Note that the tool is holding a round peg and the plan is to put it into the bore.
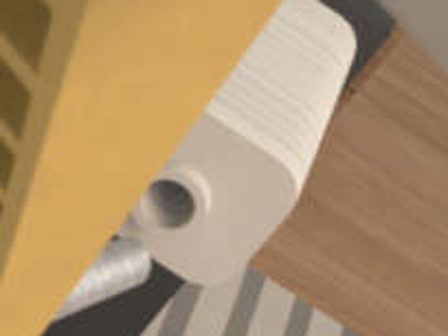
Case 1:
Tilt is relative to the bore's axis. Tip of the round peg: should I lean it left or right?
Left.
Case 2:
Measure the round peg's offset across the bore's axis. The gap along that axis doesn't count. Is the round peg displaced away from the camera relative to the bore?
Yes
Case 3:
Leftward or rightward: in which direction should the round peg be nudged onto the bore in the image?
Rightward
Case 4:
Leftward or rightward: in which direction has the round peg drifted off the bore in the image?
Leftward
